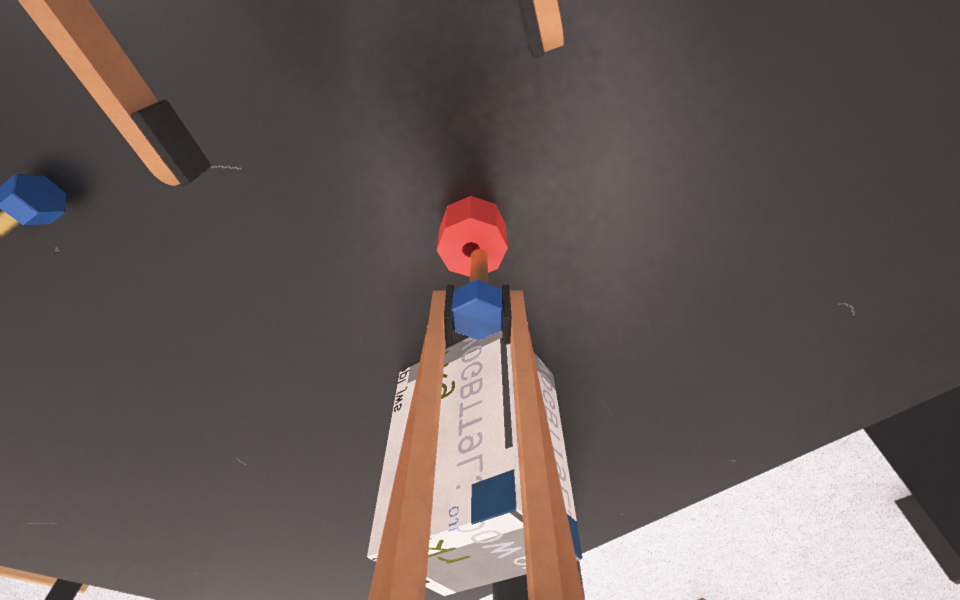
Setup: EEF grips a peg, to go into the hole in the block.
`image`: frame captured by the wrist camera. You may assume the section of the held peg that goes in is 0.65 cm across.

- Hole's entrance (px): (471, 250)
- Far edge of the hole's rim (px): (471, 257)
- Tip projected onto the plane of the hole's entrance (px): (479, 250)
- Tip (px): (479, 256)
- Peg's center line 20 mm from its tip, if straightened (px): (479, 289)
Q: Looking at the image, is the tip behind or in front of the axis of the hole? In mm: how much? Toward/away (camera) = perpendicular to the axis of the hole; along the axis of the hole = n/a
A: 0.1 mm behind
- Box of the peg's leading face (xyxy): [470, 248, 488, 263]
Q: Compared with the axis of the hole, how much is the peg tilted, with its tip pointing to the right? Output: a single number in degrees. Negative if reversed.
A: 0.9
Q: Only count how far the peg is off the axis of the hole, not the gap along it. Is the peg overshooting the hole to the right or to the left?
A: right
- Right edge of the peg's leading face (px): (488, 256)
